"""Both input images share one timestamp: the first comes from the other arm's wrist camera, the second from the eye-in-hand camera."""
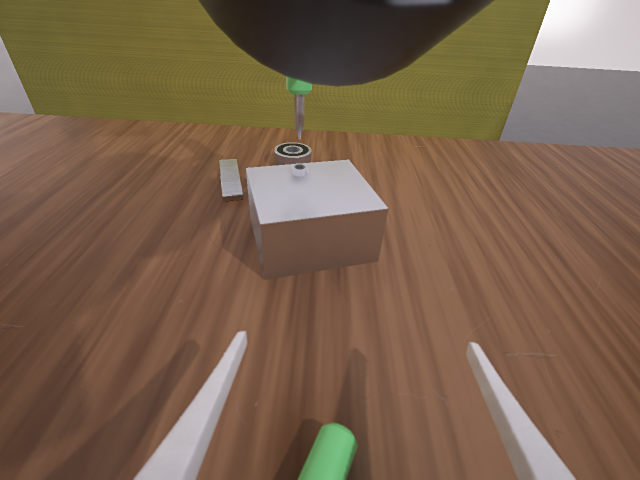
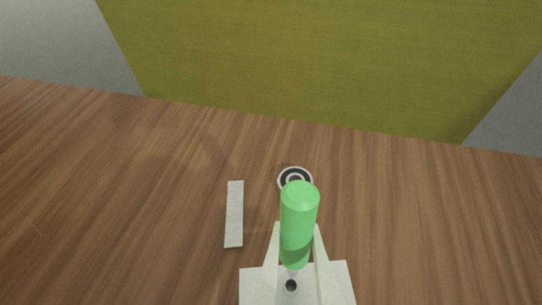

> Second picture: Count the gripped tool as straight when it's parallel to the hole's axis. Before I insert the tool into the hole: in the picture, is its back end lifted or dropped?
Lifted
